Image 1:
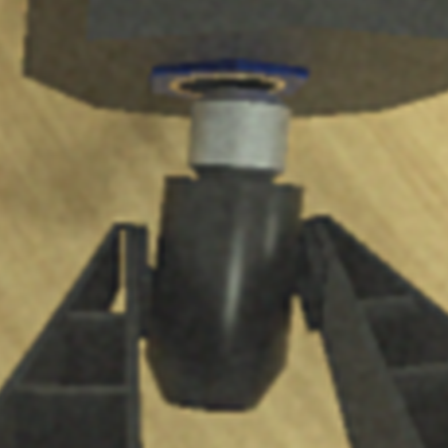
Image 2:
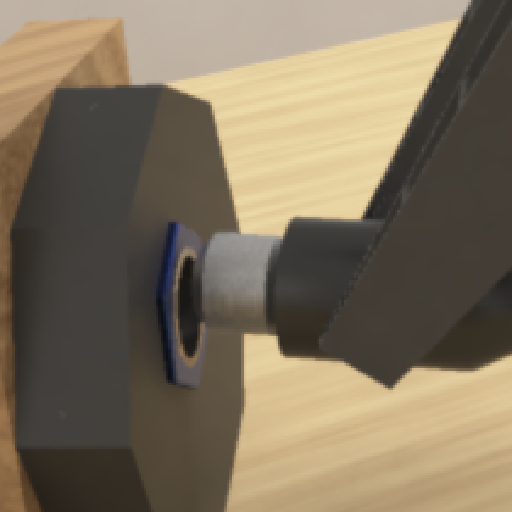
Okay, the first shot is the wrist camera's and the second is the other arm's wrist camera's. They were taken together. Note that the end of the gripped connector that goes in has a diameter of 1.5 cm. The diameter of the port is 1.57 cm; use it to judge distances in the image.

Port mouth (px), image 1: (227, 86)
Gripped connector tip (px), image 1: (242, 93)
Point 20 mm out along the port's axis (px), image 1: (224, 210)
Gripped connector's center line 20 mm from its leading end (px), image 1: (230, 220)
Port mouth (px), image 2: (189, 307)
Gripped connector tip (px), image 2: (201, 281)
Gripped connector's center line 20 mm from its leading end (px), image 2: (330, 289)
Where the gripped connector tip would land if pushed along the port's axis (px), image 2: (190, 281)
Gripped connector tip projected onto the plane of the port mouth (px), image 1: (242, 82)

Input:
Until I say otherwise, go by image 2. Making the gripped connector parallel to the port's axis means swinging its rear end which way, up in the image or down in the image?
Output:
Up

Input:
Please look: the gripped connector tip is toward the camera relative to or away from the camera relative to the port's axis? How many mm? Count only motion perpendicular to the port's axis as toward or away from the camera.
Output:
0.6 mm away

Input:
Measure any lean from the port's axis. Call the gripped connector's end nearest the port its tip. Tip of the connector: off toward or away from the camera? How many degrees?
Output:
Away, 2°

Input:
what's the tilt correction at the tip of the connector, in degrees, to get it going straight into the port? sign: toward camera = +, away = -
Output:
+2°
